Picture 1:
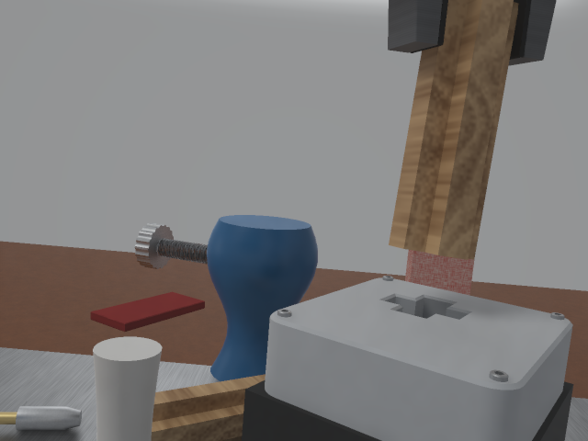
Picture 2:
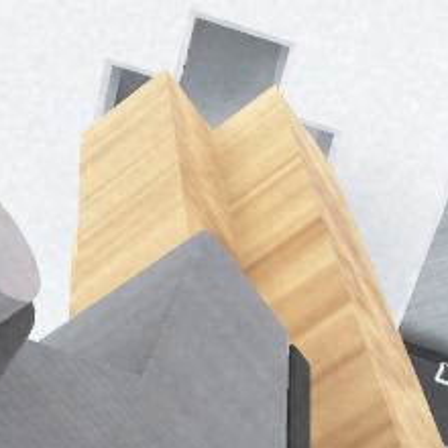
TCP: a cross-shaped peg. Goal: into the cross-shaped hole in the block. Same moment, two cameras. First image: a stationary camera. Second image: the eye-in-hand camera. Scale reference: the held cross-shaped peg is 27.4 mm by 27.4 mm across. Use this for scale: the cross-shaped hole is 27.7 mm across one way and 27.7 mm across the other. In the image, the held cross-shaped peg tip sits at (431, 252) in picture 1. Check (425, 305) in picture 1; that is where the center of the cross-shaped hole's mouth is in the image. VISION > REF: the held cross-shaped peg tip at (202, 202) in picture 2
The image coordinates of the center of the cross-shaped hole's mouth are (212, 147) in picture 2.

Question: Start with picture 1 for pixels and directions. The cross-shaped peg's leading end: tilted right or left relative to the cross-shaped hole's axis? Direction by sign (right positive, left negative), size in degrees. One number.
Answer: -3
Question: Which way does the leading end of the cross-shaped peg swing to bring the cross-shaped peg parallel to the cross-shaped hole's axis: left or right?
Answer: Right
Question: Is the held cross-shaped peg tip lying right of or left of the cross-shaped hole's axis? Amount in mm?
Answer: Left, 0.1 mm
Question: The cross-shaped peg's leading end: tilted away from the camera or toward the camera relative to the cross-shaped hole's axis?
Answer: Toward
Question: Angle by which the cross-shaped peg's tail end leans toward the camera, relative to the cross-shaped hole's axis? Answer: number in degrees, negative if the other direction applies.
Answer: -7
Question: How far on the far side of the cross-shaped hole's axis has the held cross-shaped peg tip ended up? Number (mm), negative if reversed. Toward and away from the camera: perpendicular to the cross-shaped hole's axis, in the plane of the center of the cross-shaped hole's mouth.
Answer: 0.0
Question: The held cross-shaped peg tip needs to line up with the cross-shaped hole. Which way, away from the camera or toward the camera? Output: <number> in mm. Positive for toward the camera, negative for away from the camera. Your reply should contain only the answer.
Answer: 0.0
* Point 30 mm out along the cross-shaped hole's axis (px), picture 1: (434, 221)
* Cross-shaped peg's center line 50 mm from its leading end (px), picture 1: (455, 109)
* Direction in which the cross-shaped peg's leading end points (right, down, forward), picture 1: [-0.16, 0.99, 0.03]
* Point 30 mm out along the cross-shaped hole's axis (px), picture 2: (195, 240)
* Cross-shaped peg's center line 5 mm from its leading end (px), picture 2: (205, 220)
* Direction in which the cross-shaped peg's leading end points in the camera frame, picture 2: [-0.13, -0.61, 0.78]
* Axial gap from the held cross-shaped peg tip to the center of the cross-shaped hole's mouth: 19.1 mm
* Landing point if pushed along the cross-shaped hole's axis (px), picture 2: (213, 147)
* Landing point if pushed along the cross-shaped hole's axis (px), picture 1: (424, 305)
